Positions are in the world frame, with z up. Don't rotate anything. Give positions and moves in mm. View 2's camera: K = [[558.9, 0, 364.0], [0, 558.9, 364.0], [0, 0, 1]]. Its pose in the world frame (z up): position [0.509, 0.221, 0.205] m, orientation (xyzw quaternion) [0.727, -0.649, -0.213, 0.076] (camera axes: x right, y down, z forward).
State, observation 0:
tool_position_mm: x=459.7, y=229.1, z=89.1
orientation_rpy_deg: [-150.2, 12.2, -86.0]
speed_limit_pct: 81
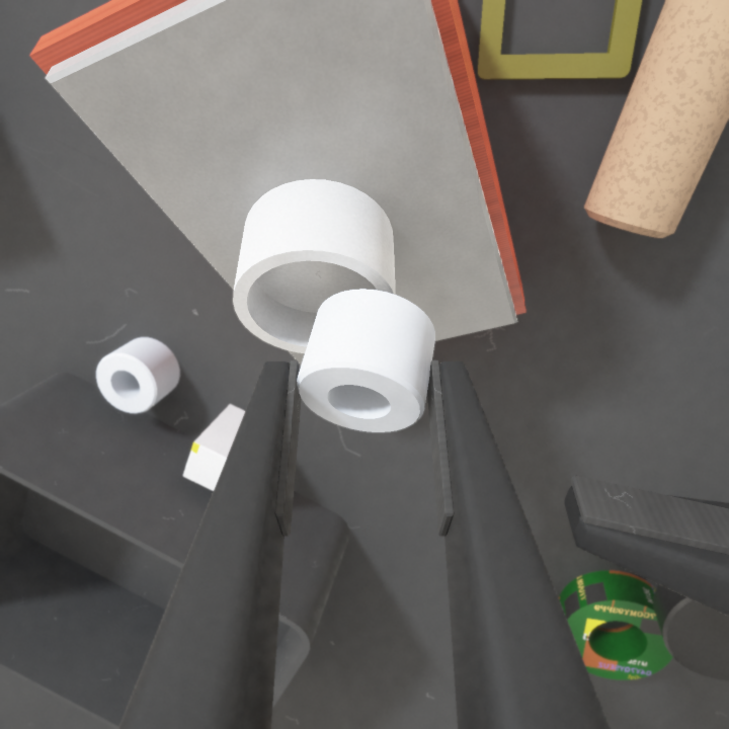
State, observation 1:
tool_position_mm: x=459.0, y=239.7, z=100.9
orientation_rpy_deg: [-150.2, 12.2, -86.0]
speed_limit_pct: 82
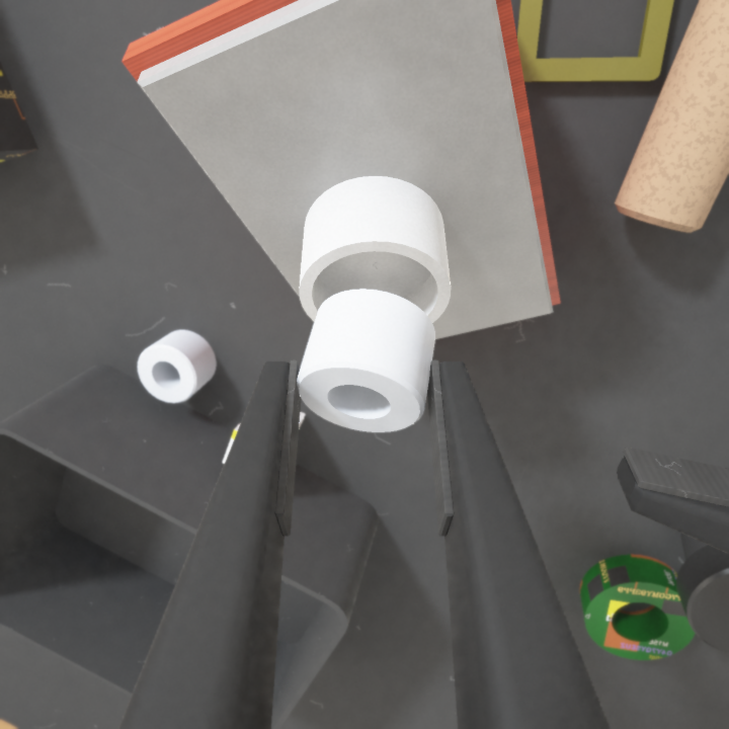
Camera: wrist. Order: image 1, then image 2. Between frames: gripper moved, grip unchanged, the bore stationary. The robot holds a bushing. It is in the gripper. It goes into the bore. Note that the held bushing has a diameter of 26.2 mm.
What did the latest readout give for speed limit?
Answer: 82%
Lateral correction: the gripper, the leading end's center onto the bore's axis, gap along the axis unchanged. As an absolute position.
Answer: x=458.1, y=239.7, z=100.3
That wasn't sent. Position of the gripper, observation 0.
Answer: x=459.7, y=229.1, z=89.1
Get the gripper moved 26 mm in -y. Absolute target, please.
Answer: x=459.0, y=213.7, z=100.9
